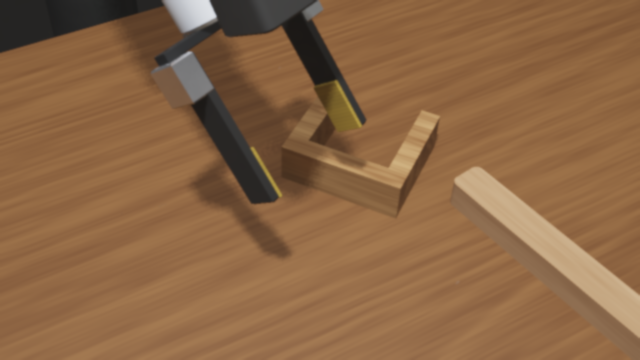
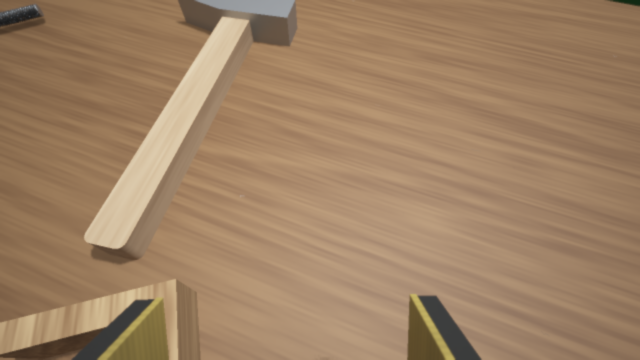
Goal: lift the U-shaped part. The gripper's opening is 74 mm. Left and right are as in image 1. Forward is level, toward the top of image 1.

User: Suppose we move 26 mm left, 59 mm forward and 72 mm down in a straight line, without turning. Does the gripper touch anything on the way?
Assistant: Yes.
